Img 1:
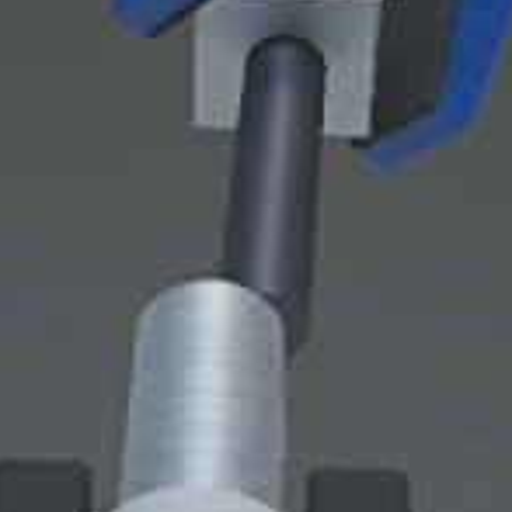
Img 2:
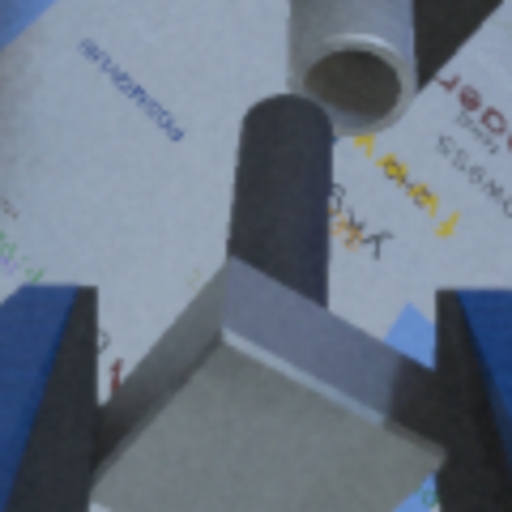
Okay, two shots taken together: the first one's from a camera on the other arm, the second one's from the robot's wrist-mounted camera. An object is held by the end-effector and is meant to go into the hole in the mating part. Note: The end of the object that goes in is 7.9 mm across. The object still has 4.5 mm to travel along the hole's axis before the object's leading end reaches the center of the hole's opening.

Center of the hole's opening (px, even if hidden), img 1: [210, 331]
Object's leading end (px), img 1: [260, 327]
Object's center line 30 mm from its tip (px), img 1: [284, 76]
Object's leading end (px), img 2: [286, 133]
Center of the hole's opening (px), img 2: [351, 89]
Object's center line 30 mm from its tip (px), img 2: [268, 379]
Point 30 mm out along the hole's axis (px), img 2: [356, 341]
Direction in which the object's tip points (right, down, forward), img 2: [0.05, -0.51, 0.86]
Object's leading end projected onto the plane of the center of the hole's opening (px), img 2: [287, 100]
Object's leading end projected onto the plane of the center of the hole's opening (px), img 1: [259, 372]
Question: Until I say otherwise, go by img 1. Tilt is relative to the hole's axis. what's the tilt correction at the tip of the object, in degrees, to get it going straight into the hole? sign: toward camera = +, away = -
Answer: +2.6°
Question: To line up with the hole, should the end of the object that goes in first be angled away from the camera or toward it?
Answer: toward
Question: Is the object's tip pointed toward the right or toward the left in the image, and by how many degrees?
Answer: Toward the left, 3.2°
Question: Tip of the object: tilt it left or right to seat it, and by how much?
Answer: Right by 3.2°
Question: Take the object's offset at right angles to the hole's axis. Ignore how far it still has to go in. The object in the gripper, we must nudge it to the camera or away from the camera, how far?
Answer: To the camera, 4 mm.
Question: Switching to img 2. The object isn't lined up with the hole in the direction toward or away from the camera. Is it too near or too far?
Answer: Too far
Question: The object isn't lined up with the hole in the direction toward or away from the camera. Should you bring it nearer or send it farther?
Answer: Nearer
